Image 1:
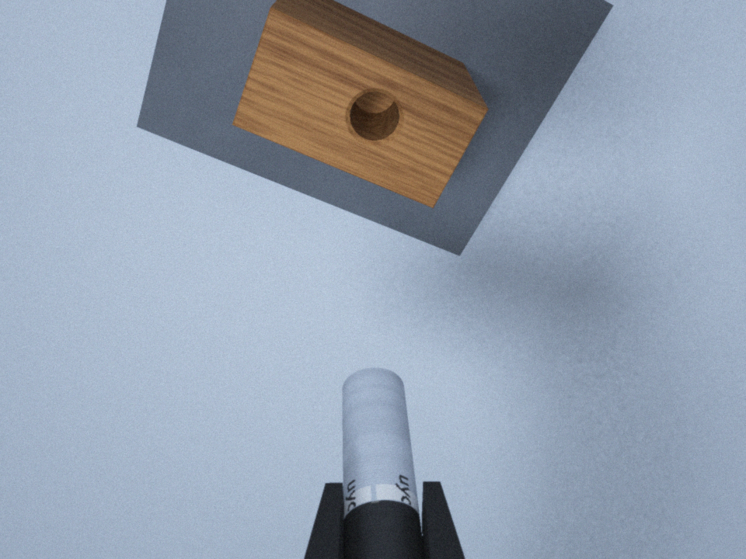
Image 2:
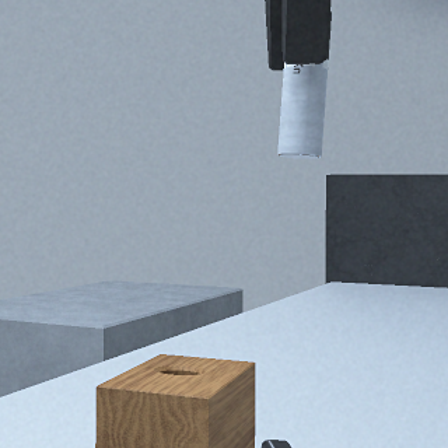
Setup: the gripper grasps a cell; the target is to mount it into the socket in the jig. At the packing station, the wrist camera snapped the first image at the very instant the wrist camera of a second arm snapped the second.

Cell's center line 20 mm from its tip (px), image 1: (377, 461)

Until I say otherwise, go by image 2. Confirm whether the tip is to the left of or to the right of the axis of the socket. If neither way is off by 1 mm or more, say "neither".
Right

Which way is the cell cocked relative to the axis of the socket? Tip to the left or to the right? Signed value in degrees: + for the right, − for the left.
-3.7

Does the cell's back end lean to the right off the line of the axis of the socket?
Yes
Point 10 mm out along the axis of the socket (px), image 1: (374, 129)
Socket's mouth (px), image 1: (374, 117)
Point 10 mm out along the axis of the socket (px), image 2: (179, 341)
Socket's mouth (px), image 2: (179, 370)
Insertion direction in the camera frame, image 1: [0.00, -0.54, 0.84]
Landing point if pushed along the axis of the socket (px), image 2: (297, 372)

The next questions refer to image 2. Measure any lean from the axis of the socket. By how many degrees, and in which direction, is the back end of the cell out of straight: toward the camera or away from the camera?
3.6°, away from the camera
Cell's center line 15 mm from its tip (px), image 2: (302, 113)
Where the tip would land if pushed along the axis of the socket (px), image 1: (372, 235)
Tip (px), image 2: (299, 156)
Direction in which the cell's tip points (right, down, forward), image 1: [-0.05, -0.61, 0.79]
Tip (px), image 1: (373, 388)

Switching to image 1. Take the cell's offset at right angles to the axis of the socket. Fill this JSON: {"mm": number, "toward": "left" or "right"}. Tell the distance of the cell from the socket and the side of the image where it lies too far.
{"mm": 0.7, "toward": "left"}

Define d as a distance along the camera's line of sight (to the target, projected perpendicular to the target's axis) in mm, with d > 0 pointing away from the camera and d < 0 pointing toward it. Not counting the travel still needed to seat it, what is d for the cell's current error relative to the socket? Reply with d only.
39.7

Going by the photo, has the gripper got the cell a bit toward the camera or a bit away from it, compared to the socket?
A bit away from the camera, 39.7 mm.

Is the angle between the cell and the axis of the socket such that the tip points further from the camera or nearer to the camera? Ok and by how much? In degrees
4.4° nearer

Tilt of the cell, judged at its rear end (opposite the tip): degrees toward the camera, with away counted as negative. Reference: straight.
-4.4°
